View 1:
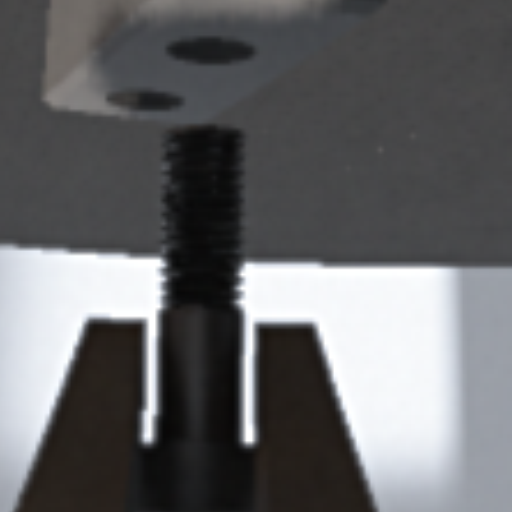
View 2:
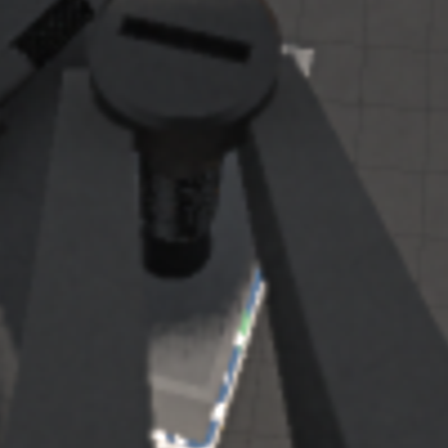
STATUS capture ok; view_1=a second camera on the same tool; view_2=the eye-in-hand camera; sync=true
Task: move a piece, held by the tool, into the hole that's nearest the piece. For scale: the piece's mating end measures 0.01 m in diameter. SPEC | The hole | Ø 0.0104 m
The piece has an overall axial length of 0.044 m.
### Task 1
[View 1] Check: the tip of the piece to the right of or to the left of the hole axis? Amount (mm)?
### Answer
0.5 mm left
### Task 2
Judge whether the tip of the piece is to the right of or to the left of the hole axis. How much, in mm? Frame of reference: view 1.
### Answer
0.5 mm left
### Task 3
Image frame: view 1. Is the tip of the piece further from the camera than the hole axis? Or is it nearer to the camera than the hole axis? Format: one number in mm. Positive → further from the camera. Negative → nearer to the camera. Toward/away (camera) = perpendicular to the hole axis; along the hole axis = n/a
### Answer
+1.3
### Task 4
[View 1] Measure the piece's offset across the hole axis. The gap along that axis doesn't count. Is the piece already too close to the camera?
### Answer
No
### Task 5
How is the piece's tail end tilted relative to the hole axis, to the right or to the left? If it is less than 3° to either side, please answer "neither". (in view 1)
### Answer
neither
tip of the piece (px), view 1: (205, 134)
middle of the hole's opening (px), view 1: (211, 51)
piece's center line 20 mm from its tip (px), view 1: (201, 307)
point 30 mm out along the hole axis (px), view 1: (205, 309)
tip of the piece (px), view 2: (177, 208)
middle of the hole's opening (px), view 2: (173, 244)
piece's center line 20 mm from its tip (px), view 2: (180, 142)
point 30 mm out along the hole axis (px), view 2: (177, 152)
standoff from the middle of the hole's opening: 9.7 mm
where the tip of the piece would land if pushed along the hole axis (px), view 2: (176, 235)
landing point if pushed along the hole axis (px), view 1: (206, 54)
